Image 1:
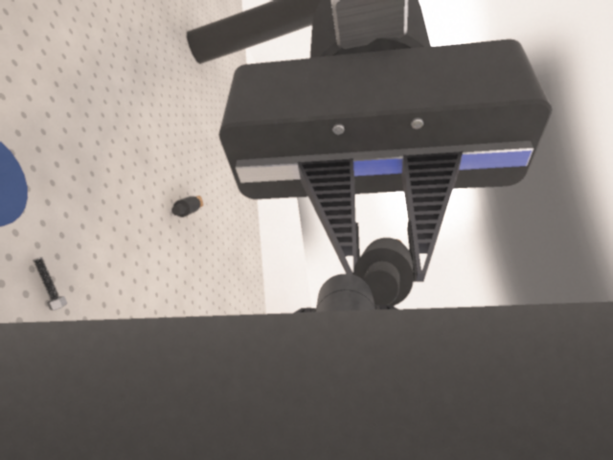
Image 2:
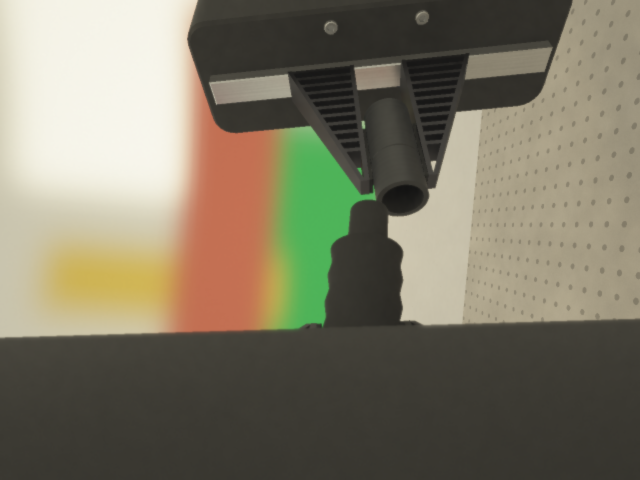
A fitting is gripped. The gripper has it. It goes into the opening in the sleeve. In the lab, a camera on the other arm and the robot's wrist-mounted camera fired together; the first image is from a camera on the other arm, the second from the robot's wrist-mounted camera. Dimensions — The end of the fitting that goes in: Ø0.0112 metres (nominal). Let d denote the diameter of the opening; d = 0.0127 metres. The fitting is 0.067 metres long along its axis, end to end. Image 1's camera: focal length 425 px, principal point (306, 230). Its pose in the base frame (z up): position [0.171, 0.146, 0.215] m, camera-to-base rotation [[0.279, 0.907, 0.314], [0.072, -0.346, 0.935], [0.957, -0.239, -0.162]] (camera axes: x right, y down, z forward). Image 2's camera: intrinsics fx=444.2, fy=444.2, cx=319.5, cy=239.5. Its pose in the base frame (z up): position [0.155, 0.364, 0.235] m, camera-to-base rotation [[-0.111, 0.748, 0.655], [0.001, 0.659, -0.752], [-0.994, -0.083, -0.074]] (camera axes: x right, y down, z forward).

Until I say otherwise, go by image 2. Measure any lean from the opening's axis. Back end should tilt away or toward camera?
toward
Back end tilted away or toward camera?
away
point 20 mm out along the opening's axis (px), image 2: (413, 252)
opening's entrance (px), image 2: (402, 199)
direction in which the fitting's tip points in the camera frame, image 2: [0.11, -0.83, 0.54]
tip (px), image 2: (369, 210)
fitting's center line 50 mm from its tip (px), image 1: (387, 260)
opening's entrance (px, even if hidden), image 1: (344, 300)
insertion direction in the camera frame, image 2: [-0.03, -0.79, 0.61]
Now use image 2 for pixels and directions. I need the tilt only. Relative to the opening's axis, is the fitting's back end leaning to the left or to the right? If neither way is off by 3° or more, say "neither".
left
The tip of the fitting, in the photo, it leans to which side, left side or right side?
right
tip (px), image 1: (379, 288)
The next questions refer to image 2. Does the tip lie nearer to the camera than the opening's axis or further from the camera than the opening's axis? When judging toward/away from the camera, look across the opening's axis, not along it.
nearer
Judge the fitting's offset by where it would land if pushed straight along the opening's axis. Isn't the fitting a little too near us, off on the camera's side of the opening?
Yes
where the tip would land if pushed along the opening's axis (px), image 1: (381, 293)
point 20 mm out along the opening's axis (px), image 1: (343, 281)
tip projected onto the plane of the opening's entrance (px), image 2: (367, 198)
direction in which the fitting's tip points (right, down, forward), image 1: [-0.23, 0.09, -0.97]
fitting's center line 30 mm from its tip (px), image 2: (363, 303)
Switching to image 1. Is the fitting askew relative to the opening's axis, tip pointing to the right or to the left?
left
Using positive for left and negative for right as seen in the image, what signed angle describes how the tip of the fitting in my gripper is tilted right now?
8.0°
